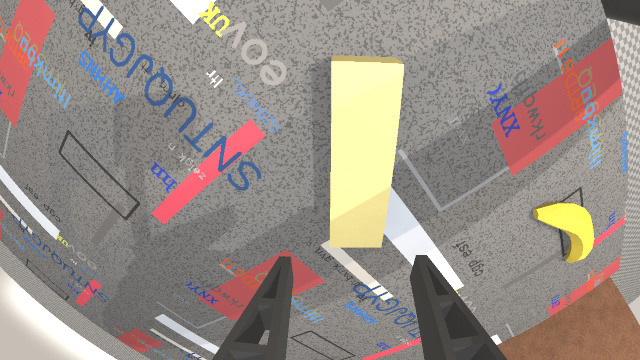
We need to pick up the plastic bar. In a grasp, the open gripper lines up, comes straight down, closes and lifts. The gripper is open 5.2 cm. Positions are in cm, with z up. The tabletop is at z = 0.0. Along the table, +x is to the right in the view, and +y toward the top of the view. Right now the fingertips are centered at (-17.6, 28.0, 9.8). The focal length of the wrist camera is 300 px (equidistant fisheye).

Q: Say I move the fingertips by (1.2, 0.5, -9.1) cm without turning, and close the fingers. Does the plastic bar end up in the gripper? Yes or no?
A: Yes

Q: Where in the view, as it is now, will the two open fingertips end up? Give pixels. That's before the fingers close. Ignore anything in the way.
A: (323, 157) and (401, 158)

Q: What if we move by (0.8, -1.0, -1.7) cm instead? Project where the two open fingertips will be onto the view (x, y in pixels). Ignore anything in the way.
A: (312, 255) and (416, 254)

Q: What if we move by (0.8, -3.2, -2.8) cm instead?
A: (314, 269) and (405, 267)

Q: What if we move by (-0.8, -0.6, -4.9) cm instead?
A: (288, 209) and (380, 209)

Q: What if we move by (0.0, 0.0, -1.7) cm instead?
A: (295, 241) and (405, 240)

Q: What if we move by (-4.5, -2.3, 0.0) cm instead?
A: (207, 291) and (310, 298)

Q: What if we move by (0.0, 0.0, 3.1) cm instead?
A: (284, 330) and (427, 327)

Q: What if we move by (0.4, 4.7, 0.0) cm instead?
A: (296, 174) and (447, 174)

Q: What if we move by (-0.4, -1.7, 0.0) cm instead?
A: (287, 291) and (397, 290)
